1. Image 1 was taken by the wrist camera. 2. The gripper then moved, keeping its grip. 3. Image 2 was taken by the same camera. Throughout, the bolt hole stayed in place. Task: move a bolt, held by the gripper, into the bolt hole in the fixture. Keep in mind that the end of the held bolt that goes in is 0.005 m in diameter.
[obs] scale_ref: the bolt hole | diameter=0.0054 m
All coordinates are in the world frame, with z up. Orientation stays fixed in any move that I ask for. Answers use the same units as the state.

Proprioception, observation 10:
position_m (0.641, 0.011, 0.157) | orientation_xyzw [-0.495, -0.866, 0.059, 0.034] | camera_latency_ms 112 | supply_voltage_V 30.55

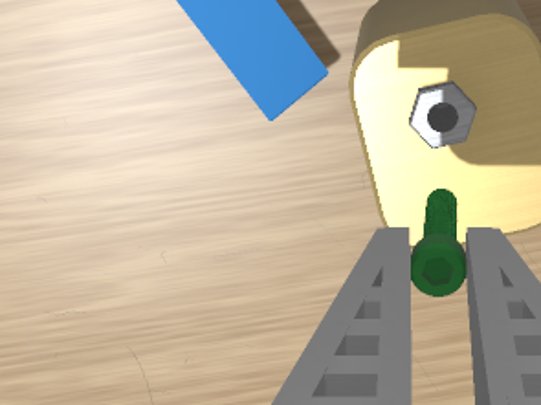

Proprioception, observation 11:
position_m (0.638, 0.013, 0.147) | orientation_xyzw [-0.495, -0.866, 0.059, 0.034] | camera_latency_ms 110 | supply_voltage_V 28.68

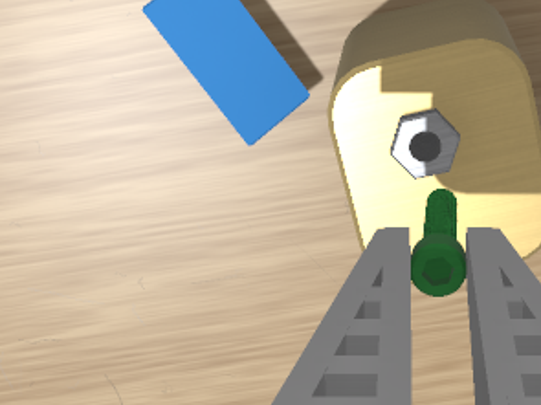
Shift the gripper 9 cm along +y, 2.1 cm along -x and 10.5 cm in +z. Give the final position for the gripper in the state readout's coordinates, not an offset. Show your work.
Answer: Now at (0.638, 0.013, 0.147)
Move by (-0.021, 0.090, 0.105)
x: 0.638 - 0.021 = 0.617
y: 0.013 + 0.090 = 0.103
z: 0.147 + 0.105 = 0.252
Answer: (0.617, 0.103, 0.252)
